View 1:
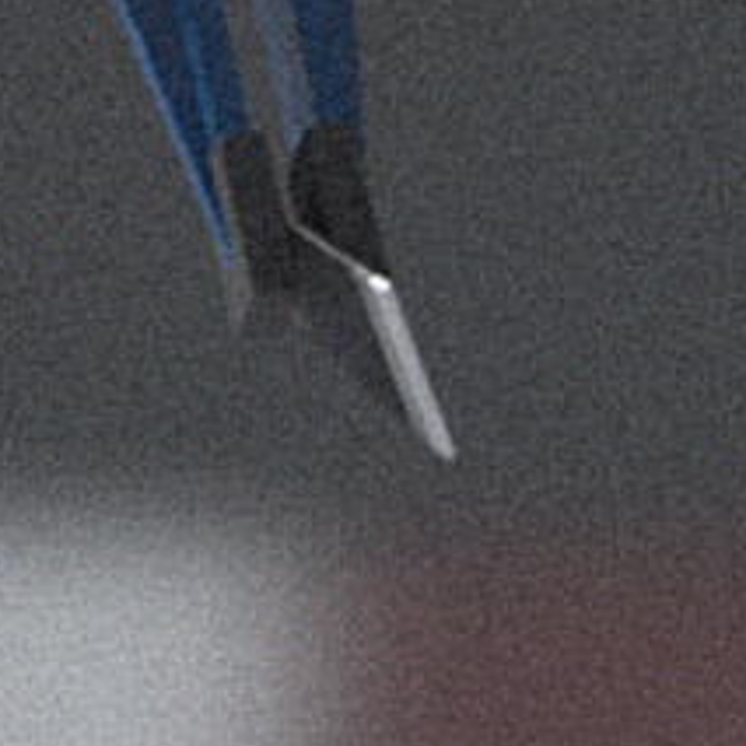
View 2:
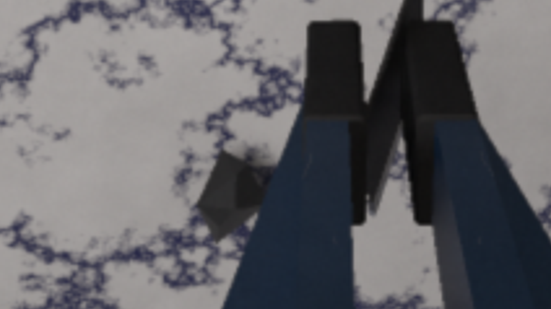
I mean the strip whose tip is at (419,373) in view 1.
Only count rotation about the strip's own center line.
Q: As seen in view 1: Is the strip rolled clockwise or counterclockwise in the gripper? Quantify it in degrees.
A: Counterclockwise, 20 deg

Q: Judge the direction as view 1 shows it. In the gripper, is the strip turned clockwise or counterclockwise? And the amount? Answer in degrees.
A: Counterclockwise, 20 deg
